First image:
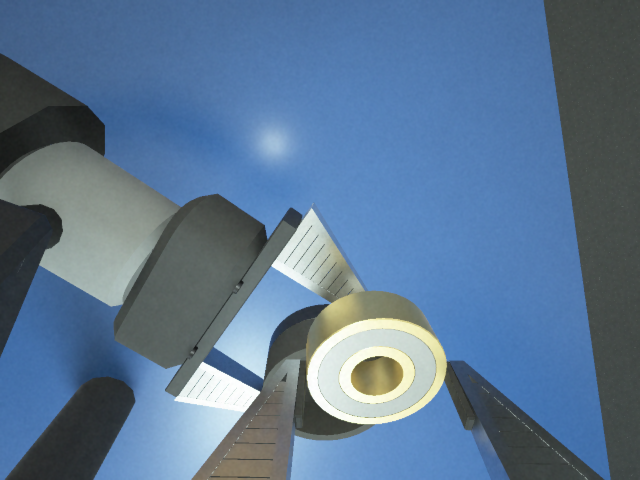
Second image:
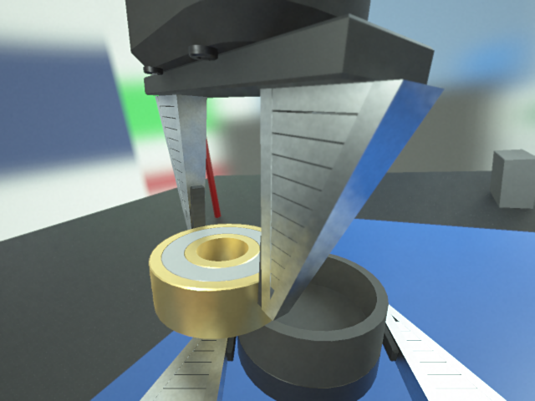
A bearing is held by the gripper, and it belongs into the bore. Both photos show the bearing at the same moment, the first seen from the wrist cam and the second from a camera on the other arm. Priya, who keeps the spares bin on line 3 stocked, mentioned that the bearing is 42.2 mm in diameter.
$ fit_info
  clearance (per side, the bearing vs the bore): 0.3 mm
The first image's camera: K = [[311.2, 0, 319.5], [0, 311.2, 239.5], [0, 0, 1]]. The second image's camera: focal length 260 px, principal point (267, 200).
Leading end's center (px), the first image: (368, 343)
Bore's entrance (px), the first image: (328, 396)
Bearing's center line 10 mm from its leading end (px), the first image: (374, 365)
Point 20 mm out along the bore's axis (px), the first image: (332, 451)
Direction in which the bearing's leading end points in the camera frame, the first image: [-0.03, -0.39, 0.92]
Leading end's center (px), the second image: (224, 287)
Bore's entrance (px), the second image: (309, 283)
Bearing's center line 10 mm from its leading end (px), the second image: (223, 260)
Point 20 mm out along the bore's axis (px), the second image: (312, 228)
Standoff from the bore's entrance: 0 mm
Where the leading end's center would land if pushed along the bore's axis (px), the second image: (224, 288)
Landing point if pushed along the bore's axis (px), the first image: (368, 343)
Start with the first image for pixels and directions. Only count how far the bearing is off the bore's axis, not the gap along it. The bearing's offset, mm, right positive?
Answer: 17 mm
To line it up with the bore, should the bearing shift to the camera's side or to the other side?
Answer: the other side
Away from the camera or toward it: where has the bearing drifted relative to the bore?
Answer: Toward it
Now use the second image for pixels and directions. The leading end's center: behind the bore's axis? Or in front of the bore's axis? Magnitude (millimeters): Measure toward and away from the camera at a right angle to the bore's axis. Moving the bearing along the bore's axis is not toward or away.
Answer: 4 mm in front
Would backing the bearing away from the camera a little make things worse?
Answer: No
